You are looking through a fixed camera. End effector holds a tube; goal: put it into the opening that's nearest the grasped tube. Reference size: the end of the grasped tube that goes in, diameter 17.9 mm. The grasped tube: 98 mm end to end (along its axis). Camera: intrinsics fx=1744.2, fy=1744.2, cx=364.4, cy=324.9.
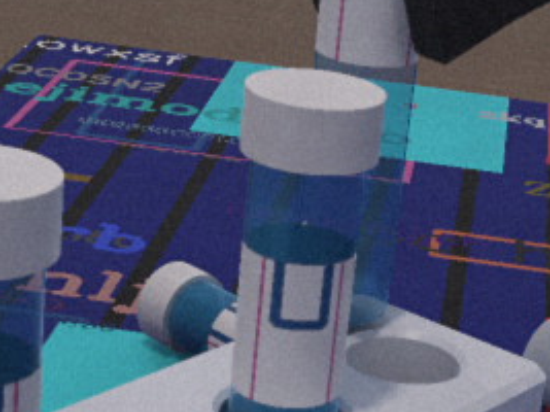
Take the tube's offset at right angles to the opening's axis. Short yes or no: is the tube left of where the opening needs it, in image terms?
Yes

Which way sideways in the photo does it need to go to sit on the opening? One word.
right

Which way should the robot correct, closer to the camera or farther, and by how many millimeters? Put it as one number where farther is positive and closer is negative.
-13.7 mm

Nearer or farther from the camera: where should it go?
nearer
